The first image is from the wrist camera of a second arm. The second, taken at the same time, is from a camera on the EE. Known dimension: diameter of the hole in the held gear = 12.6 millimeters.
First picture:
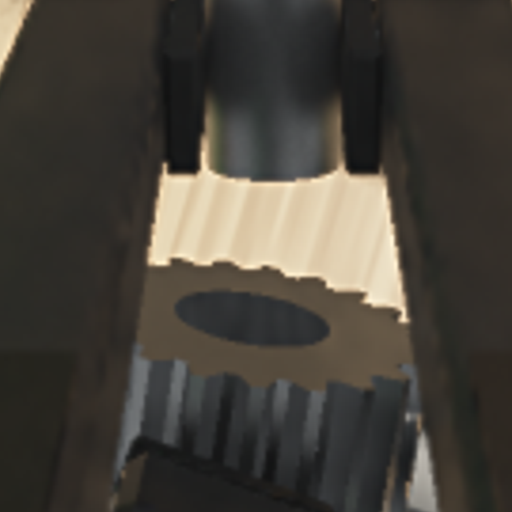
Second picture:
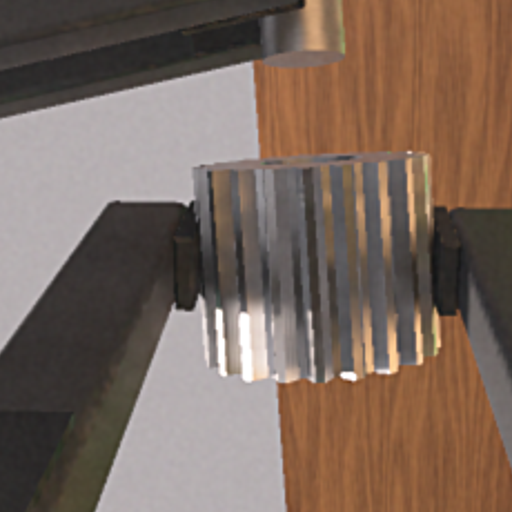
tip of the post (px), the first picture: (273, 165)
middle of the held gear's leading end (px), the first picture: (252, 318)
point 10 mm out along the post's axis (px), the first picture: (273, 288)
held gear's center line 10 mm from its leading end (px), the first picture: (233, 437)
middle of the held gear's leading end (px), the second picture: (311, 160)
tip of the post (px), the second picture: (303, 59)
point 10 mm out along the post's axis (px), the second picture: (309, 139)
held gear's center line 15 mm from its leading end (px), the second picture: (318, 279)
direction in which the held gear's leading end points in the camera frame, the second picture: [-0.06, -1.00, -0.05]
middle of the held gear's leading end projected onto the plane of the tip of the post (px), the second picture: (304, 62)
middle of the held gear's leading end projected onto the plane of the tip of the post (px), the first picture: (251, 165)

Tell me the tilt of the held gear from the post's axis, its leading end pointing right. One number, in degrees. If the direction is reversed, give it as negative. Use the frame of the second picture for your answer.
0

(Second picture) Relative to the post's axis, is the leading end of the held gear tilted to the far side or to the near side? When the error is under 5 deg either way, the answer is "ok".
near side

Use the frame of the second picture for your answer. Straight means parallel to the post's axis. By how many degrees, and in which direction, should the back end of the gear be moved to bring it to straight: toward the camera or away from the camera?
9°, toward the camera

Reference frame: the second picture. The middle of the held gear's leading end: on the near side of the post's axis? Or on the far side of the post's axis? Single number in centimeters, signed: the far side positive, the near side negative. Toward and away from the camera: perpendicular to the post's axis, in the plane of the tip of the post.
0.17

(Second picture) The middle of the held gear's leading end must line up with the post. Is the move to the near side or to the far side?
near side
